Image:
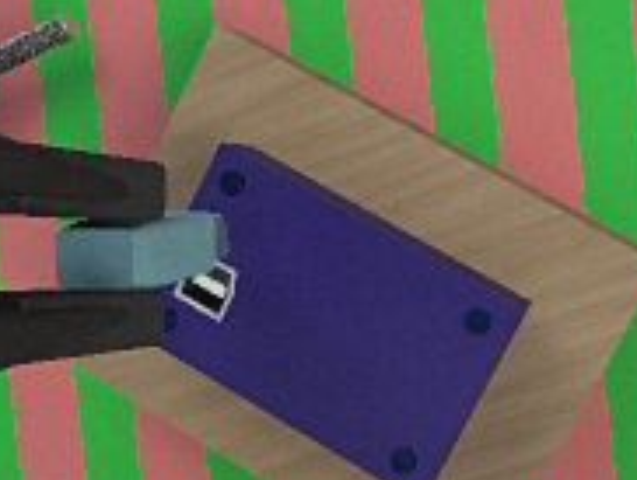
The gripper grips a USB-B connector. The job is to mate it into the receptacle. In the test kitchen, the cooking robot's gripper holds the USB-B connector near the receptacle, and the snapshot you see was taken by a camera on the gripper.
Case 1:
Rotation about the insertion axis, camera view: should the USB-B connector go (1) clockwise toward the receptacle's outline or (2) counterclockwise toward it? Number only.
1

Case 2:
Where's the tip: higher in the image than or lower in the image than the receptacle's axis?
higher

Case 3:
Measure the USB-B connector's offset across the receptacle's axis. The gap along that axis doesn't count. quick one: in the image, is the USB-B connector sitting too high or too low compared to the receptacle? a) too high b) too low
a

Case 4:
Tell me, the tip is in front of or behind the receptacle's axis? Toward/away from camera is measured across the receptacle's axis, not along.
in front

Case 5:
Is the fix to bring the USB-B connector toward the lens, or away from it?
Away from the lens, 5.5 mm.

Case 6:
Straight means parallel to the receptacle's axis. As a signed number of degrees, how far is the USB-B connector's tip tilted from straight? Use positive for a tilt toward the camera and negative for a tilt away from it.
+2.0°

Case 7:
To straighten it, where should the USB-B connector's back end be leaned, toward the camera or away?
It should be leaned toward the camera.

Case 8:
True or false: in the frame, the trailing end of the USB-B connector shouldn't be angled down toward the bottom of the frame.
True

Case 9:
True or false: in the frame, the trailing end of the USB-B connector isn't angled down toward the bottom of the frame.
False
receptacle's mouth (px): (208, 284)
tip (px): (207, 235)
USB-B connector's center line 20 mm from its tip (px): (152, 246)
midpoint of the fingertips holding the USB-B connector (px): (123, 253)
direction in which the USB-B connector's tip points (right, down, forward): [0.24, -0.09, 0.97]
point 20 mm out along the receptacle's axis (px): (159, 293)
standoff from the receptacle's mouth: 9.6 mm
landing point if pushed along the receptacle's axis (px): (229, 233)
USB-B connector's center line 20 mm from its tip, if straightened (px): (155, 239)
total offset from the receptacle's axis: 10.4 mm
